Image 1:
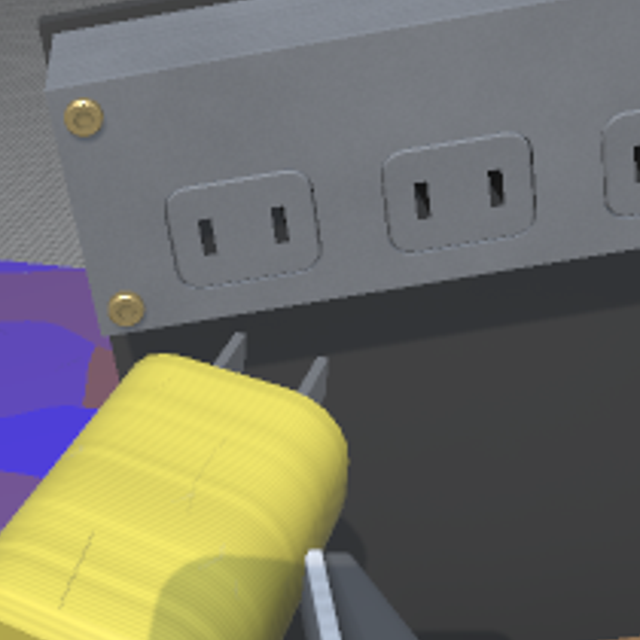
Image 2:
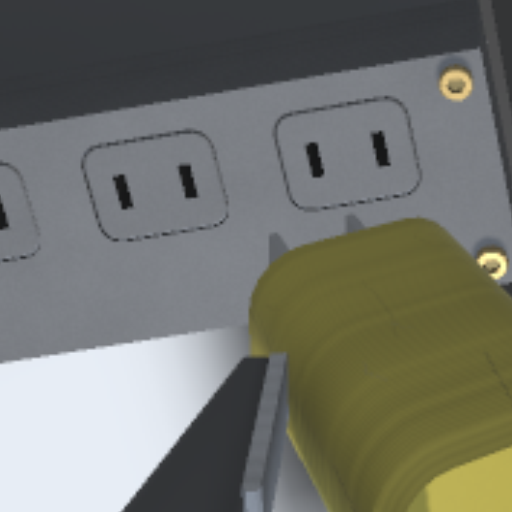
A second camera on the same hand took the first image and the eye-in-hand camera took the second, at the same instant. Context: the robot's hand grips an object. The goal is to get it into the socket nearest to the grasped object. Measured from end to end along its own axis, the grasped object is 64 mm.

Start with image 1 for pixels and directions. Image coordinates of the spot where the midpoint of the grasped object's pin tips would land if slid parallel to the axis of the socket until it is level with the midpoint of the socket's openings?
(256, 244)

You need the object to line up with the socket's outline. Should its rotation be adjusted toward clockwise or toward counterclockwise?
It should be adjusted toward counterclockwise.

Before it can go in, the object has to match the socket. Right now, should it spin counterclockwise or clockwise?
counterclockwise

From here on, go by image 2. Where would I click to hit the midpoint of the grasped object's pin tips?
(311, 241)

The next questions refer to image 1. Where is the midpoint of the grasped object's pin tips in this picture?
(281, 361)

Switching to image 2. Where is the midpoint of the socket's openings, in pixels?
(347, 154)

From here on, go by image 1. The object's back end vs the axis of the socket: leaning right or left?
Left

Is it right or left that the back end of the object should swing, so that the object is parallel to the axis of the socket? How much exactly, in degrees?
Right, 27 deg

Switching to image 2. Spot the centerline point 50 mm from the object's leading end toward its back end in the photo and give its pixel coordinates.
(456, 438)

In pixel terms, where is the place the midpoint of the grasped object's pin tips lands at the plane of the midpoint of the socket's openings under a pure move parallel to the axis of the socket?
(335, 141)

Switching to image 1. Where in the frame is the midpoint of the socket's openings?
(243, 231)

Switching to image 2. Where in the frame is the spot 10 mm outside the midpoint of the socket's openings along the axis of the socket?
(342, 181)

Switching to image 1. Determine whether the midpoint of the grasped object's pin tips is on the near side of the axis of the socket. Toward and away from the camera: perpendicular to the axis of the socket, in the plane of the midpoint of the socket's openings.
No

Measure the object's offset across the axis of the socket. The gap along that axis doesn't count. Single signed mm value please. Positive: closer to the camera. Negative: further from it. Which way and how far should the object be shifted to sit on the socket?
3

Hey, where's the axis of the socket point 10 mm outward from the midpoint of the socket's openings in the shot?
(249, 261)

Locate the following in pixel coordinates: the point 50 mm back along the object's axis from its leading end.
(125, 612)

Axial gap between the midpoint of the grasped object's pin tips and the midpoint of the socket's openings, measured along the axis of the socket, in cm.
3.4 cm

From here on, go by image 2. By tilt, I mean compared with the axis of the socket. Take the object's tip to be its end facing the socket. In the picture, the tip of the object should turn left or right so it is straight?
right

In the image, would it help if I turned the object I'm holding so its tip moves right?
Yes
